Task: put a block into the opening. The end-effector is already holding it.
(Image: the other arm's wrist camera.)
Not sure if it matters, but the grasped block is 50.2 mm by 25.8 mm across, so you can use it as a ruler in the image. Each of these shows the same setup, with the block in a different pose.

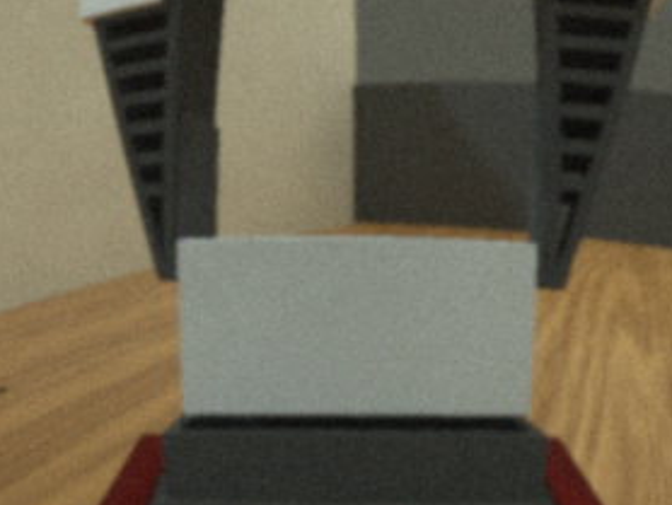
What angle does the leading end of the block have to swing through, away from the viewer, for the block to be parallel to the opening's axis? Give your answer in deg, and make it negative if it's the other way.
0
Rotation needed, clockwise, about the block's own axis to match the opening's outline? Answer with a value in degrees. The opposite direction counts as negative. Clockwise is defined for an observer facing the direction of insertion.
0
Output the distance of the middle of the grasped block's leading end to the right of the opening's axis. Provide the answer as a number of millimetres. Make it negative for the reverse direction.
0.1
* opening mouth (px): (353, 410)
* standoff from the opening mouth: 2.2 mm

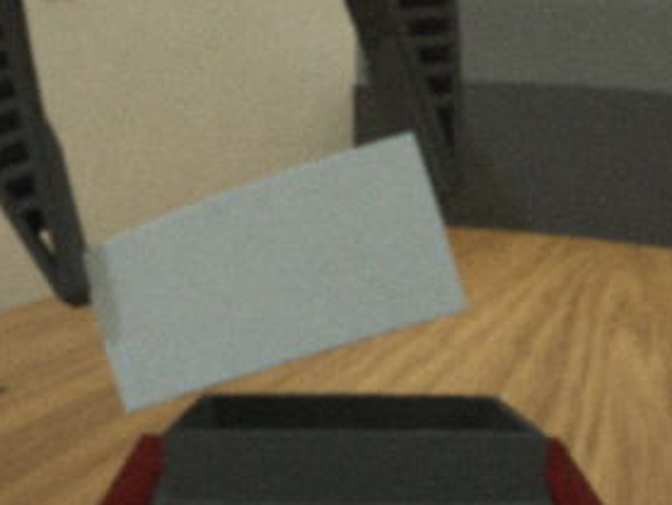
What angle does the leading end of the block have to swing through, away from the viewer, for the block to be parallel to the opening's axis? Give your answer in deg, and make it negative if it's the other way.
5
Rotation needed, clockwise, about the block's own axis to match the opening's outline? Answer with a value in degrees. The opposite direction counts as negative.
-6
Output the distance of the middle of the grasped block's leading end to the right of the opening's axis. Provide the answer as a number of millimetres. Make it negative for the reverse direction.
-8.0
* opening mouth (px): (353, 410)
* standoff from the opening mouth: 9.3 mm

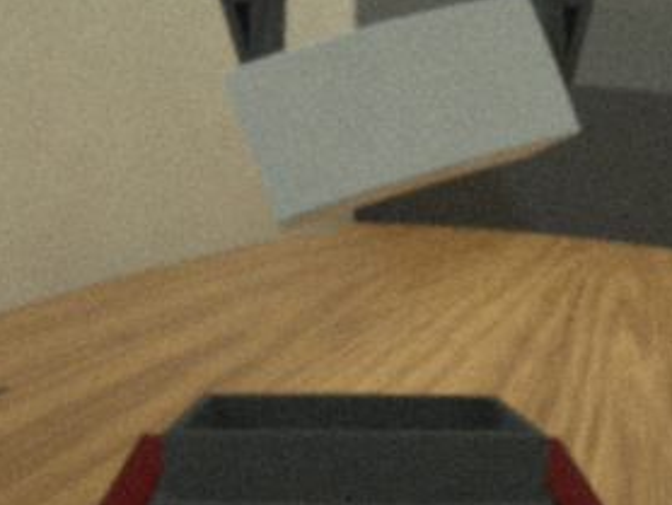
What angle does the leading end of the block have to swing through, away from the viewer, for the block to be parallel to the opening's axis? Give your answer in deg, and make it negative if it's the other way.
-4
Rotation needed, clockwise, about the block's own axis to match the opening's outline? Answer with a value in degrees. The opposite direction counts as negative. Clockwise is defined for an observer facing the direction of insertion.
3
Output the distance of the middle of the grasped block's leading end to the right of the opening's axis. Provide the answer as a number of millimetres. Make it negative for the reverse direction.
10.4
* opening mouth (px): (353, 410)
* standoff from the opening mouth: 38.3 mm

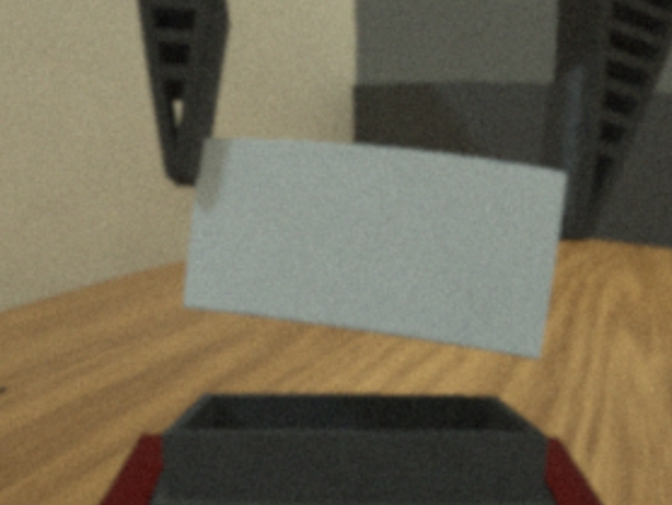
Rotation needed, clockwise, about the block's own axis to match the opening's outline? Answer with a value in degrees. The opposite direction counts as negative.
-13
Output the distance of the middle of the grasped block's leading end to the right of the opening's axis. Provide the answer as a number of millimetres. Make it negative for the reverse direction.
2.1
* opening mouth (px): (353, 410)
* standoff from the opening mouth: 14.2 mm
